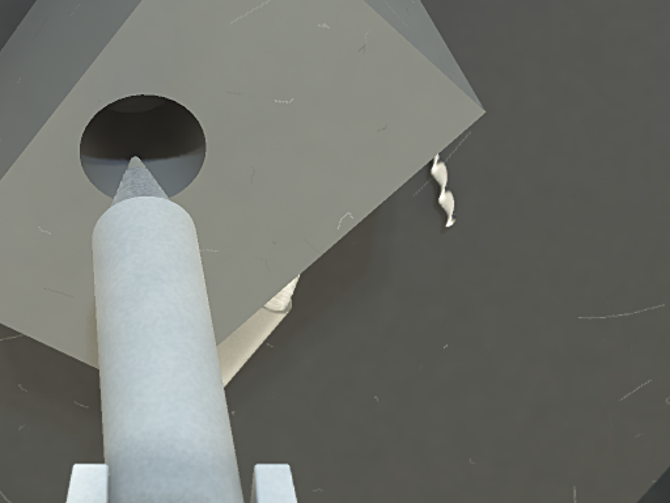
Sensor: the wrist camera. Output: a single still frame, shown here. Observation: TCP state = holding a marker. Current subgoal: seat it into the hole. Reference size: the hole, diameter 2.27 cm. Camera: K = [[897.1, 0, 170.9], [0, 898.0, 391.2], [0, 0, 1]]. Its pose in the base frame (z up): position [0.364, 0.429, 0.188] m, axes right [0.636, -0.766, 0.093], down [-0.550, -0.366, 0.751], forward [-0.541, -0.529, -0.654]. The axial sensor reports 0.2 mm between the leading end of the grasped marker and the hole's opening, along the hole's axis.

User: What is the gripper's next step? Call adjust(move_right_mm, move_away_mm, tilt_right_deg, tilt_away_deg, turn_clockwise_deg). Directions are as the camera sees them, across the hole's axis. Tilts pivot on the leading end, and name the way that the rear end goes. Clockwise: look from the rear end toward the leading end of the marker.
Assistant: adjust(1.6, -1.5, 0, 0, 0)
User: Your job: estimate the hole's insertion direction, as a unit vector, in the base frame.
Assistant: [0.00, 0.00, -1.00]
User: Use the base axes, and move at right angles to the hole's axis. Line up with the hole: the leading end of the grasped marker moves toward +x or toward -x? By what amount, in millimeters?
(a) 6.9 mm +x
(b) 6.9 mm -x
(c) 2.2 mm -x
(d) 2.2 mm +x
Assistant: d
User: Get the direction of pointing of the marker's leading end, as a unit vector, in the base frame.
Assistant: [0.00, 0.00, -1.00]
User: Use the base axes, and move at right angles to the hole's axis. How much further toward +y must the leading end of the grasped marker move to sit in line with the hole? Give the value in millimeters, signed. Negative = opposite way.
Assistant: -0.1
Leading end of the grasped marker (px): (135, 160)
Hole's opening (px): (143, 152)
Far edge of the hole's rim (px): (149, 203)
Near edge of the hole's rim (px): (136, 95)
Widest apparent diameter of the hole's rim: 127 px
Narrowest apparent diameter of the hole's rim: 108 px
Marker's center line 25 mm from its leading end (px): (145, 250)
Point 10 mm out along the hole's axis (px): (147, 185)
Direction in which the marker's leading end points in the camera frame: [-0.09, -0.75, 0.65]
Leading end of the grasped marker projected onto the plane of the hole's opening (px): (135, 160)
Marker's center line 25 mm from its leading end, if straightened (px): (145, 250)
